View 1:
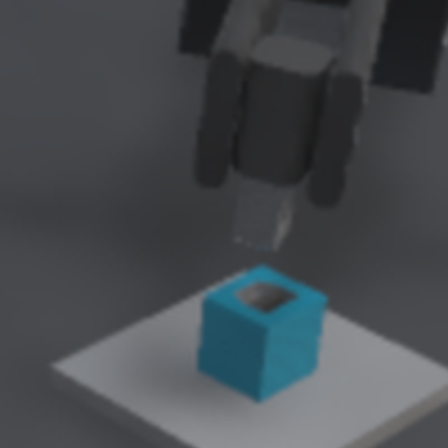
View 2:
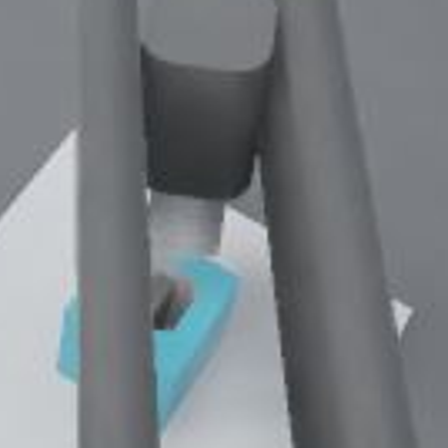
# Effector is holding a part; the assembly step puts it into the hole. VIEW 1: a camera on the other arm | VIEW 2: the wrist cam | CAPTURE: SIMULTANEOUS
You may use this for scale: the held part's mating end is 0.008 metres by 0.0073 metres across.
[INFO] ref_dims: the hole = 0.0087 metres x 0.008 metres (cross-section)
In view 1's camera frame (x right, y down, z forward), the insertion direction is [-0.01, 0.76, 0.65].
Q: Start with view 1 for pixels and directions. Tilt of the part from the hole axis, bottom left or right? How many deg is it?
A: 3.5 deg left
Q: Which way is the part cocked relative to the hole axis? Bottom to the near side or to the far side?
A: Far side
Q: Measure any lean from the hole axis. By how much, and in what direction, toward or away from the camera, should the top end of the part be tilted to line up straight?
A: 2.5° away from the camera
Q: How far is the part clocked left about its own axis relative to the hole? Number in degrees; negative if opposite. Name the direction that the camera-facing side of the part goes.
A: -22.5
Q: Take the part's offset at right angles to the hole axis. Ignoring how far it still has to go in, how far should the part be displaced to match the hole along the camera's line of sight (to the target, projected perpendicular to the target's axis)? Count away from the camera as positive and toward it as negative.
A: +1.0 mm
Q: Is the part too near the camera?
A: Yes
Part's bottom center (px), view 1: (259, 235)
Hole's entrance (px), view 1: (265, 296)
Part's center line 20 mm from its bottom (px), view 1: (280, 118)
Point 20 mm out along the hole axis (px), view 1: (278, 182)
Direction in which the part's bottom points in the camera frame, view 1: [-0.06, 0.73, 0.69]
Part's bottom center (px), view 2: (185, 227)
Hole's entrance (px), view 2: (154, 293)
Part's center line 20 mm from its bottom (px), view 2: (201, 99)
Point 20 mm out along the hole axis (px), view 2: (178, 187)
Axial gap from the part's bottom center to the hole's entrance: 11.2 mm
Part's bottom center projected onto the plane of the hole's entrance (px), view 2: (171, 284)
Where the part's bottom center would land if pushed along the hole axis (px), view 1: (252, 297)
